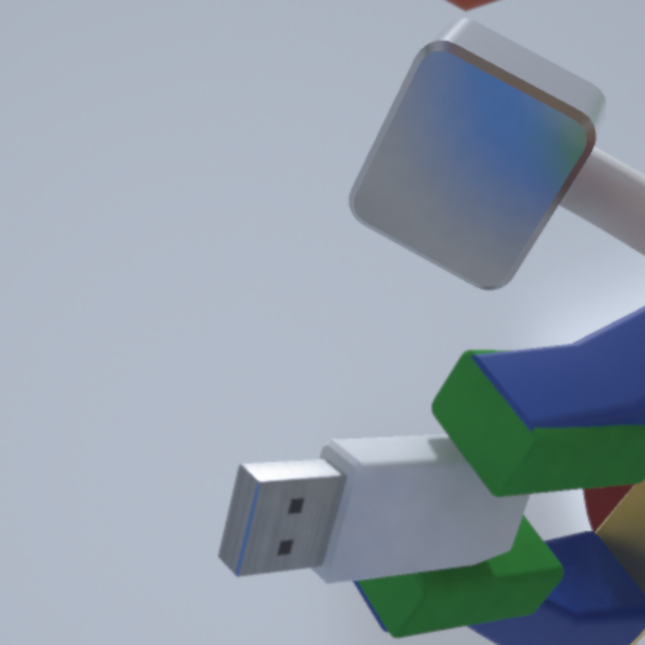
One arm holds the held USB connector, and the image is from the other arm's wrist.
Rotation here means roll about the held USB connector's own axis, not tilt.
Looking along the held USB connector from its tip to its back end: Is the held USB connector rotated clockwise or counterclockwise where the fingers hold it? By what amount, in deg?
counterclockwise, 18 deg
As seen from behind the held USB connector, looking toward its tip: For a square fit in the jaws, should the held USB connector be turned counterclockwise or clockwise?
counterclockwise
